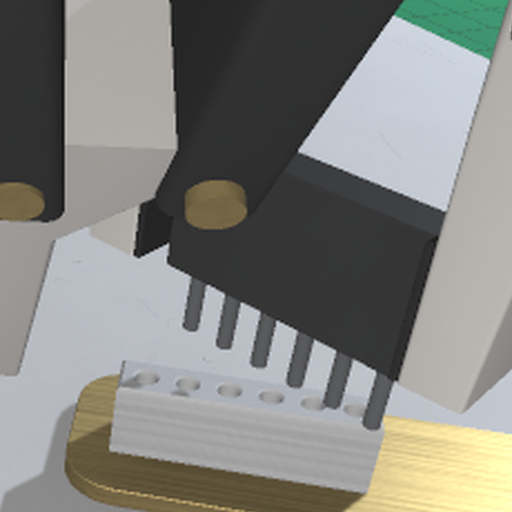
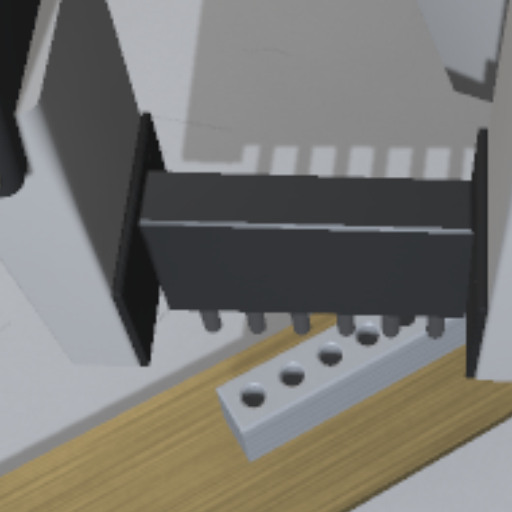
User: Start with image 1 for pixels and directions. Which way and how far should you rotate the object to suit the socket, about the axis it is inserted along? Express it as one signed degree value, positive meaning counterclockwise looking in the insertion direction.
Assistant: +33°
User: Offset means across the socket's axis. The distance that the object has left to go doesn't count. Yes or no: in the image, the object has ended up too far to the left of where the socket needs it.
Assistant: No
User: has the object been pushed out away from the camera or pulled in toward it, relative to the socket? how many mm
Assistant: pulled in toward the camera, 1 mm
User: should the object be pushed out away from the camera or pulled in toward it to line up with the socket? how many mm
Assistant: pushed out away from the camera, 1 mm
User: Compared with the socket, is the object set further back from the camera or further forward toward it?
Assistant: Further forward
